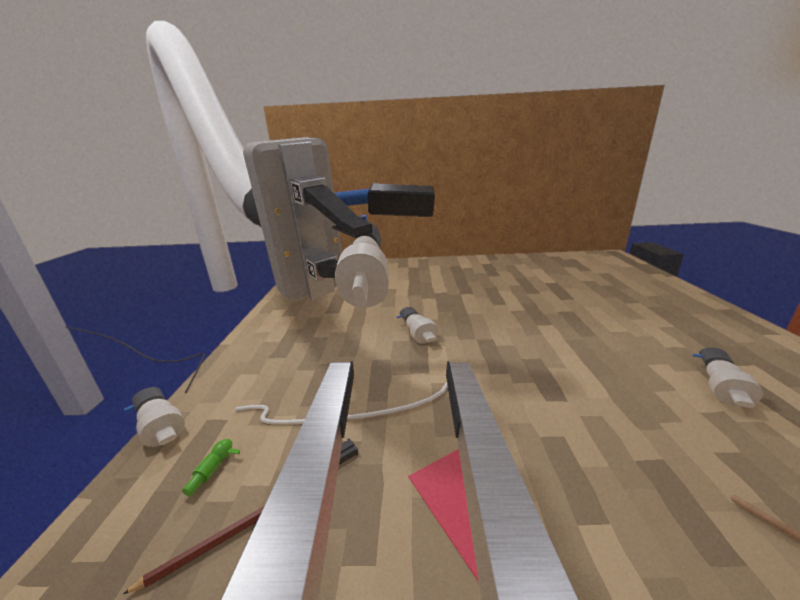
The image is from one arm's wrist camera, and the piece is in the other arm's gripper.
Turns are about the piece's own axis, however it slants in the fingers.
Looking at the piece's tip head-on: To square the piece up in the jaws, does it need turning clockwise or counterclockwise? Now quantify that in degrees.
6° clockwise

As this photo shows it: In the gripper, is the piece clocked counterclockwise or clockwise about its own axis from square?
Counterclockwise

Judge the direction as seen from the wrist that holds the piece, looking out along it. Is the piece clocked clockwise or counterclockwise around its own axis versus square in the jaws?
Clockwise
